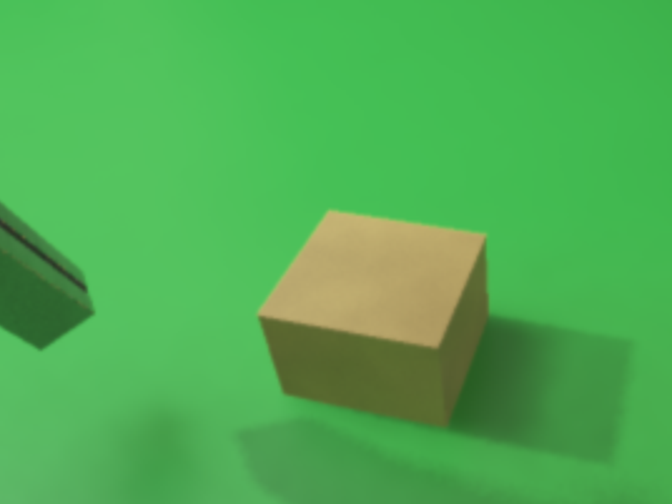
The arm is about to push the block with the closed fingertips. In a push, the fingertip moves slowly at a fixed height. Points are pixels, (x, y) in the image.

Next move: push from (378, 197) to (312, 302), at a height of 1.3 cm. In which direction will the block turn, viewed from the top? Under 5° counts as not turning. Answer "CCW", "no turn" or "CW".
CCW
